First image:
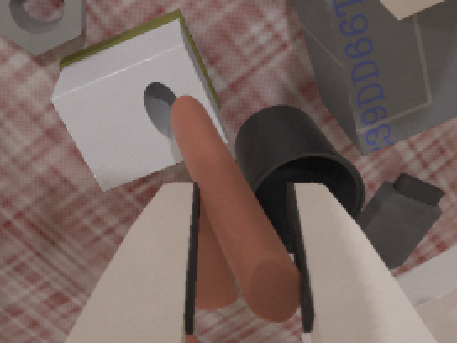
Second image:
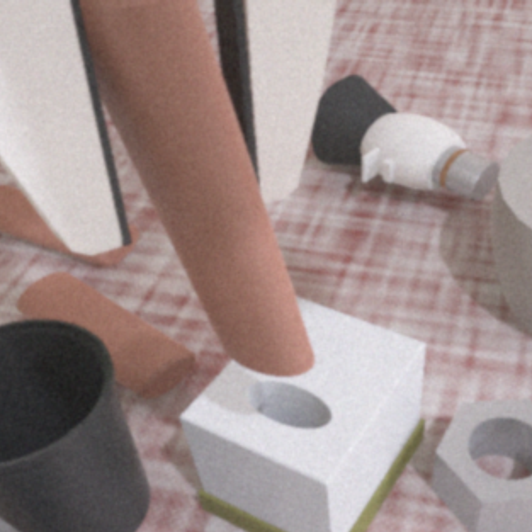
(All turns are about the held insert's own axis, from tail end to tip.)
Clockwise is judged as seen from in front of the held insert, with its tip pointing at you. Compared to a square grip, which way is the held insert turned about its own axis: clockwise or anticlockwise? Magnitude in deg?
17° clockwise
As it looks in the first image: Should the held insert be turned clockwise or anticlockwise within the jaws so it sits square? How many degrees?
17° clockwise
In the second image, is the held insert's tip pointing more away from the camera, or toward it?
away
